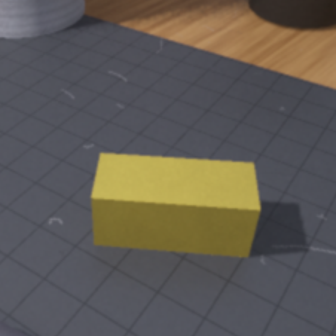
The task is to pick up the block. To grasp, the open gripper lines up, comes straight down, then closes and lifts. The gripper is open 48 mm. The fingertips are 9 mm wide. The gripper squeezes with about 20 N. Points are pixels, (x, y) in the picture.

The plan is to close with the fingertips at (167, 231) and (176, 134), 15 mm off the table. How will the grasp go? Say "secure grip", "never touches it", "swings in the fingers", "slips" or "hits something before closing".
secure grip
